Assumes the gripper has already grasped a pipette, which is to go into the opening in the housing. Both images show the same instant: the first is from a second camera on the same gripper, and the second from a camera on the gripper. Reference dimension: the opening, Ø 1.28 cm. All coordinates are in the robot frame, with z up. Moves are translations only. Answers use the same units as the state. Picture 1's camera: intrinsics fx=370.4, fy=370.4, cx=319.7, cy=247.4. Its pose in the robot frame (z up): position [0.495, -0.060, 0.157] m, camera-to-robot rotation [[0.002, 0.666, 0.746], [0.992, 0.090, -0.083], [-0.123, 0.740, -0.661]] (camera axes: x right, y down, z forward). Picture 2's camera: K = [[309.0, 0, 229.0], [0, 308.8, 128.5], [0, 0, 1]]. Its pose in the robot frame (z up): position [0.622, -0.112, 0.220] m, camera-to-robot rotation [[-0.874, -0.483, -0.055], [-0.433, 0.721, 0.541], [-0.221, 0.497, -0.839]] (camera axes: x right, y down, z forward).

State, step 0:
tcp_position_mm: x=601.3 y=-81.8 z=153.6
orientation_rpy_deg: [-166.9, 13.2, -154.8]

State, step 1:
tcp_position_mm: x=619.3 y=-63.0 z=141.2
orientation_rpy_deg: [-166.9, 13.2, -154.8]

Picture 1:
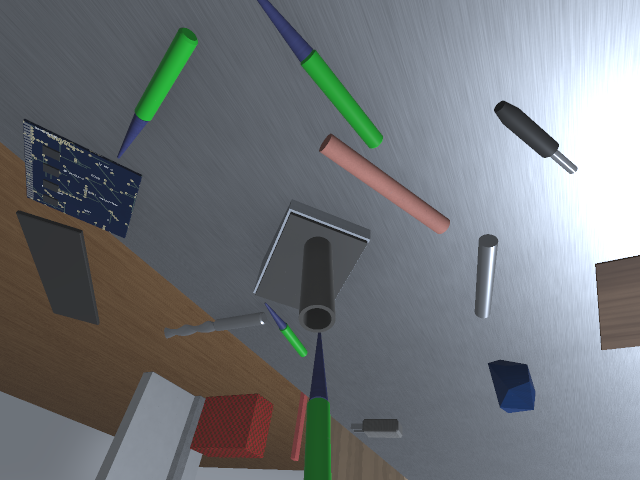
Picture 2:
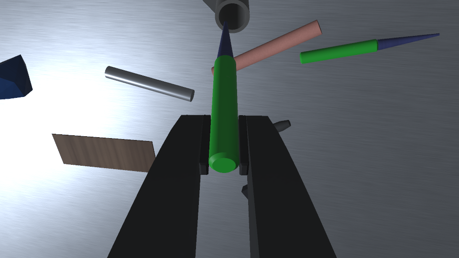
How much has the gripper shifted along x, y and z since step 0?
x=18.0 y=18.8 z=-12.4
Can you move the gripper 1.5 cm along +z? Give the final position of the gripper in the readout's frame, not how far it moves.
x=619.3 y=-63.0 z=156.2
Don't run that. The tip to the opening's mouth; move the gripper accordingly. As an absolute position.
x=618.4 y=-64.9 z=134.8
